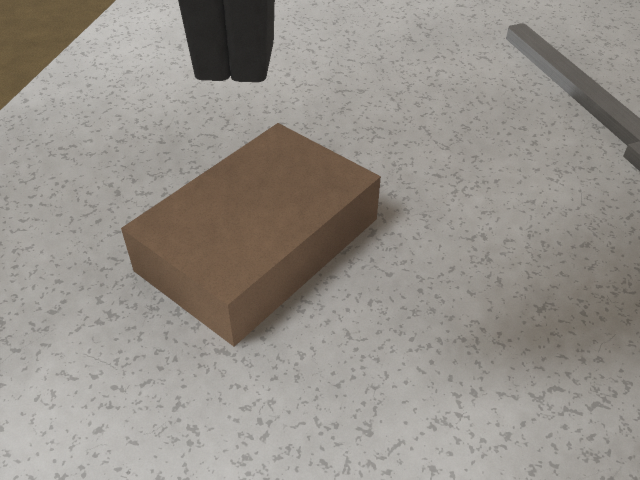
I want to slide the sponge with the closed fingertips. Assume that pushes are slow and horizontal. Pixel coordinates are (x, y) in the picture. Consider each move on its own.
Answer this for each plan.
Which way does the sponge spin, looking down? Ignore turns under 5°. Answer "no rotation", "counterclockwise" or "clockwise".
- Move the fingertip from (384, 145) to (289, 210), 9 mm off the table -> no rotation
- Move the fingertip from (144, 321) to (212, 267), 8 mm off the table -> no rotation
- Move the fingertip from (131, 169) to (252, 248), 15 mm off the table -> counterclockwise
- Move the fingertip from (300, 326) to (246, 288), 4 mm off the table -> clockwise
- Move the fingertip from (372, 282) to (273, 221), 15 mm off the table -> counterclockwise
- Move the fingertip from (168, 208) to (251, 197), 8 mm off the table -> clockwise
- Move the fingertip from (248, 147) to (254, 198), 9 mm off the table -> clockwise
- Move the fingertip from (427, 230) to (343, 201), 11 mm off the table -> counterclockwise
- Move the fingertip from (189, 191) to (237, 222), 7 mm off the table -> no rotation
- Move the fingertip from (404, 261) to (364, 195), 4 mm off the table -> counterclockwise
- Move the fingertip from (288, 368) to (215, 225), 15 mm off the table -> clockwise
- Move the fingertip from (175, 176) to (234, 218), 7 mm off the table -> no rotation
